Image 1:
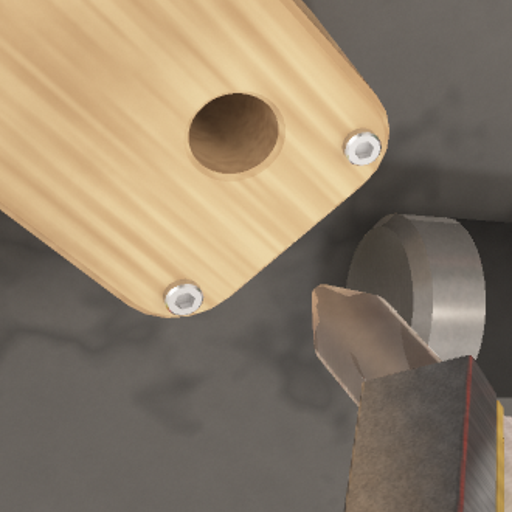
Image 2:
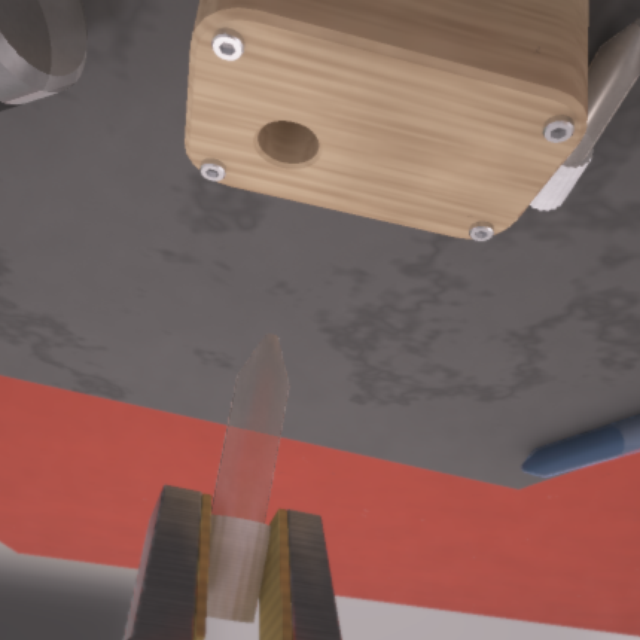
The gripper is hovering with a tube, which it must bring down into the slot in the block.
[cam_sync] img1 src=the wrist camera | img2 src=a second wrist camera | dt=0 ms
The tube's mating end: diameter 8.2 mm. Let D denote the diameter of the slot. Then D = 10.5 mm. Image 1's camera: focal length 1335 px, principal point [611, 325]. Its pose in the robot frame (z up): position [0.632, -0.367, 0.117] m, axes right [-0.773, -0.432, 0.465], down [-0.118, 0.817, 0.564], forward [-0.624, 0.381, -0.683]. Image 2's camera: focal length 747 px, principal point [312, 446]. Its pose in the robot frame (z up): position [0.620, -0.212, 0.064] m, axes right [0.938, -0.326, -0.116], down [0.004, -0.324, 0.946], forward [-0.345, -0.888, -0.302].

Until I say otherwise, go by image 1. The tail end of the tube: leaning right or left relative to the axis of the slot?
Right
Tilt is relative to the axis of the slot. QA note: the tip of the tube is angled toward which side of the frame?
Left
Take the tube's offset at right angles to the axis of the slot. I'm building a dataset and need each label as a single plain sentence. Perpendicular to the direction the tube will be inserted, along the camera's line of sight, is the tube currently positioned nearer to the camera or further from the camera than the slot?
It is positioned nearer to the camera.
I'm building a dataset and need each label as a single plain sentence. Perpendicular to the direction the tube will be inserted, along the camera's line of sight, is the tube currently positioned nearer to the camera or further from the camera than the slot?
It is positioned nearer to the camera.
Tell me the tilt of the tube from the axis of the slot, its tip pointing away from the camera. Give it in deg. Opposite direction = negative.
0
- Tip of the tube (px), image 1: [321, 293]
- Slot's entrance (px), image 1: [235, 136]
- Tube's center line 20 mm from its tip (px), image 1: [417, 404]
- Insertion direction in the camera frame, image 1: [-0.46, -0.56, 0.68]
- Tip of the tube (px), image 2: [271, 336]
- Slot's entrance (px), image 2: [287, 146]
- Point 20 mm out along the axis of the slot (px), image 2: [272, 248]
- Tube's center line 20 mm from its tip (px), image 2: [248, 461]
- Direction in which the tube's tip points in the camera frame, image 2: [0.17, -0.97, 0.19]
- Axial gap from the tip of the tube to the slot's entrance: 35 mm
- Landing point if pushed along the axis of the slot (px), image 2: [299, 148]
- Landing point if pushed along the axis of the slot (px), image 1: [224, 126]
